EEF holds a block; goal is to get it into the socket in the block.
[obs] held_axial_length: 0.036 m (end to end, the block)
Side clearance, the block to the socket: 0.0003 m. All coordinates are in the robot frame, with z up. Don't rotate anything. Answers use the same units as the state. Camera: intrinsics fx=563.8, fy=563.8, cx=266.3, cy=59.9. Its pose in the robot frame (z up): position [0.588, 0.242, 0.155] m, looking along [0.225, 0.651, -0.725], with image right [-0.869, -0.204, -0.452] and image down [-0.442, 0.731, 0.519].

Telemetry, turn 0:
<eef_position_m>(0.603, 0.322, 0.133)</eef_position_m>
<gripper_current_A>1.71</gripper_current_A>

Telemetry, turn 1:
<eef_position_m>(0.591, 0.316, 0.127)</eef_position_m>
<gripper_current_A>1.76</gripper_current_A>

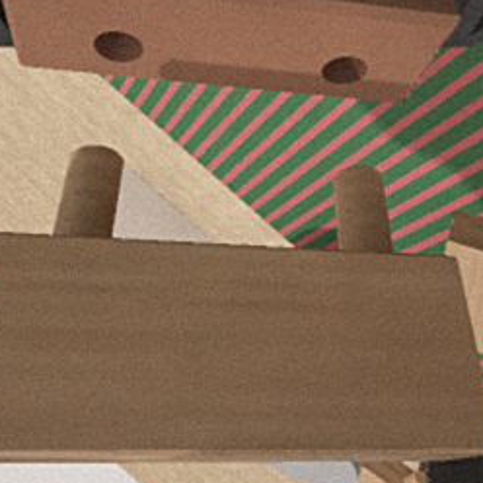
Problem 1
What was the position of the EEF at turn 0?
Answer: (0.603, 0.322, 0.133)

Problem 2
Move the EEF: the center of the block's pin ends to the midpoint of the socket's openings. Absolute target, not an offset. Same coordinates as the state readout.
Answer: (0.601, 0.312, 0.110)

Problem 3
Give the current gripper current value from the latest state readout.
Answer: 1.76 A

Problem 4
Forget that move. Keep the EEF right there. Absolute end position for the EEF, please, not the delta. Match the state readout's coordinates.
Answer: (0.591, 0.316, 0.127)
